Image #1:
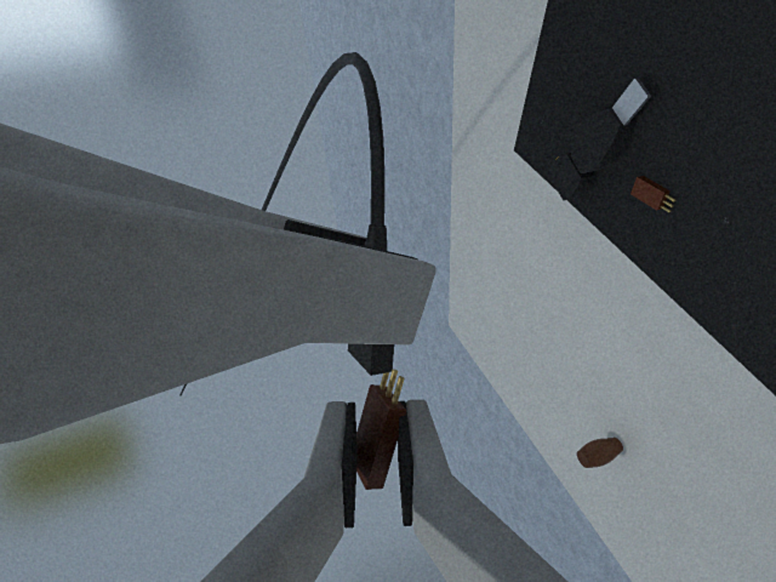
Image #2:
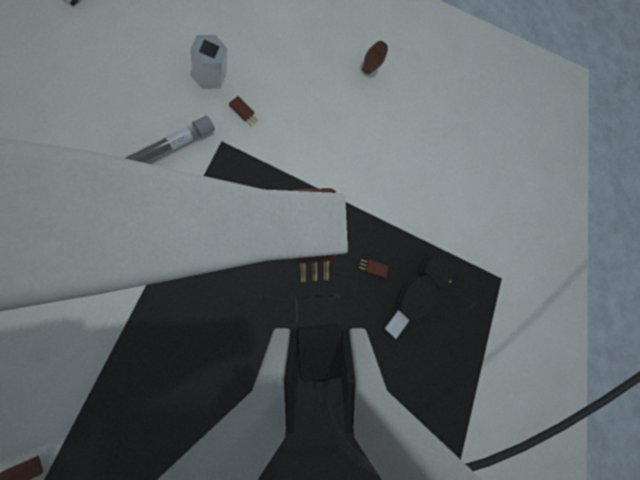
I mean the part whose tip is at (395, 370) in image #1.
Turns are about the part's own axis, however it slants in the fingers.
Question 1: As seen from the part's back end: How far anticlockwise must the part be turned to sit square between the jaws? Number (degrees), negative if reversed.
22

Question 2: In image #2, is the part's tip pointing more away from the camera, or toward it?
Away
